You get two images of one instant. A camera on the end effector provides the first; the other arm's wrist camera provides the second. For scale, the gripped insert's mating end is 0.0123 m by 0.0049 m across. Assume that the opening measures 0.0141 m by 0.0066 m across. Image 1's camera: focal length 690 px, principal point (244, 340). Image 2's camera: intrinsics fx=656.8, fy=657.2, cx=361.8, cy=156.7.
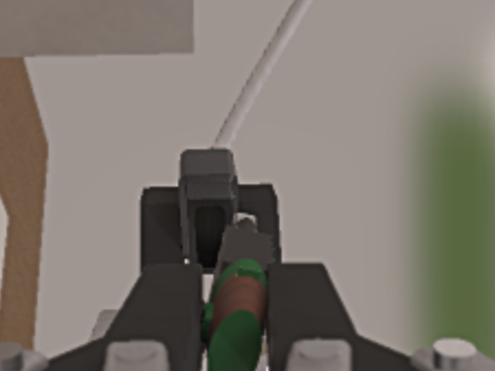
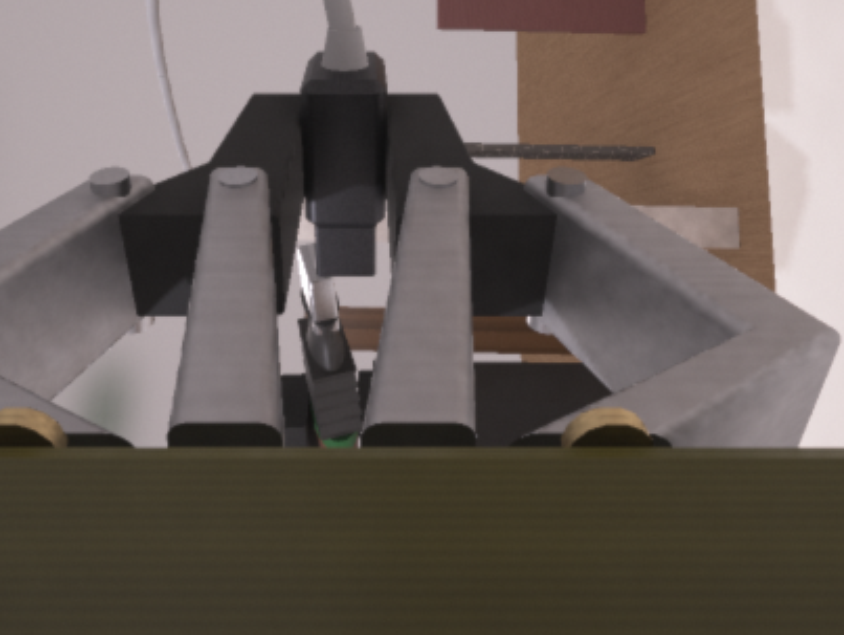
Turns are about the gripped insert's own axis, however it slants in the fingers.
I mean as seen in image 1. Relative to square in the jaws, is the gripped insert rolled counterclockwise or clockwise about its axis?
Clockwise
